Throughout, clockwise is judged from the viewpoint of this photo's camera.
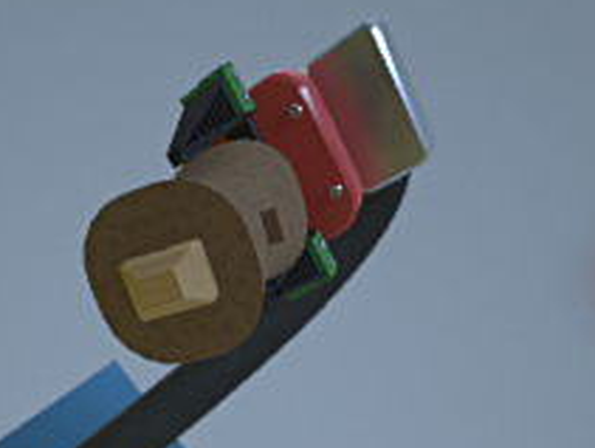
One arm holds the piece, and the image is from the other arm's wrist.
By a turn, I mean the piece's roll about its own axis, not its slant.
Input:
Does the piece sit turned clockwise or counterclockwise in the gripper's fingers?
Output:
clockwise
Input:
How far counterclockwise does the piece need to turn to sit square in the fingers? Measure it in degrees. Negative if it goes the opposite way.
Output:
12.6
